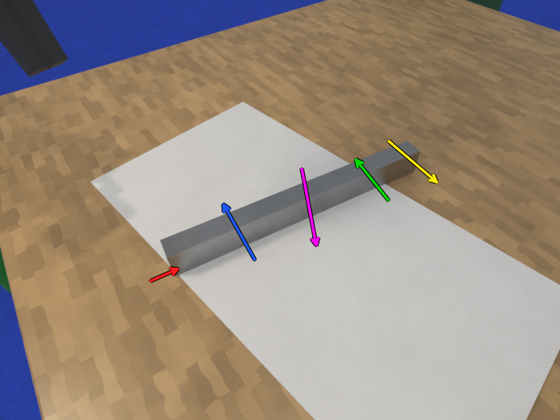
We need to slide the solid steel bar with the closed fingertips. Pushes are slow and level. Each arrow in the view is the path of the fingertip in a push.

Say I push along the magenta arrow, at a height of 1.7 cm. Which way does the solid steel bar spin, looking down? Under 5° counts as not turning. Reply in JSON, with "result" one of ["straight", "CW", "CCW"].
{"result": "CW"}
